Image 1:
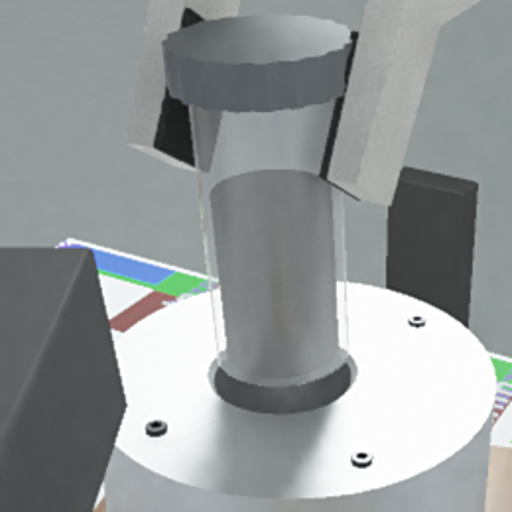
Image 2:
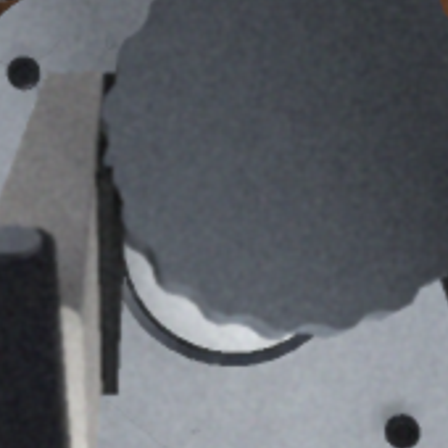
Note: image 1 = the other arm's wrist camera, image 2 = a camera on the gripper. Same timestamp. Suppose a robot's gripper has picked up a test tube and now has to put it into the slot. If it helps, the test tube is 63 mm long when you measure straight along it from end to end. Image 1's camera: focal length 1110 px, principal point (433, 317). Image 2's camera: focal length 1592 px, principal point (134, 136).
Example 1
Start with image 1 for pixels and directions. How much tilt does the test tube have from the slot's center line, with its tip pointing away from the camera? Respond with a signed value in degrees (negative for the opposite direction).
-1

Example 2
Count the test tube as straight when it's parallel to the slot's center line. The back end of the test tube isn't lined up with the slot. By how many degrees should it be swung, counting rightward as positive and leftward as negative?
+3°
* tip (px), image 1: (284, 355)
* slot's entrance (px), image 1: (283, 371)
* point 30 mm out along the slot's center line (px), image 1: (279, 234)
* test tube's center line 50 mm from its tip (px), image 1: (264, 110)
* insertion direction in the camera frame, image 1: [-0.04, 0.87, 0.49]
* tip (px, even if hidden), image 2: (233, 243)
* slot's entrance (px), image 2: (231, 242)
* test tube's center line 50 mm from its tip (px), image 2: (283, 162)
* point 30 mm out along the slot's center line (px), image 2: (242, 201)
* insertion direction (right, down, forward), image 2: [0.02, 0.21, 0.98]
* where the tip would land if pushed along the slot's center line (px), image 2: (231, 247)
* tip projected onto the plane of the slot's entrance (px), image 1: (284, 369)
